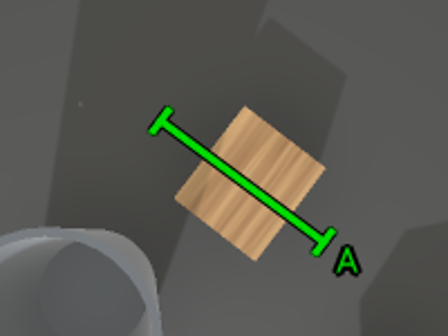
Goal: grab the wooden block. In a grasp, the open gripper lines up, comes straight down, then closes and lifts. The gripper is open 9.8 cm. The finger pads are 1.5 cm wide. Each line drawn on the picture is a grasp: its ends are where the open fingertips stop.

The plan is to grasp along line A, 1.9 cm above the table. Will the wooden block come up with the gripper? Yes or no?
Yes
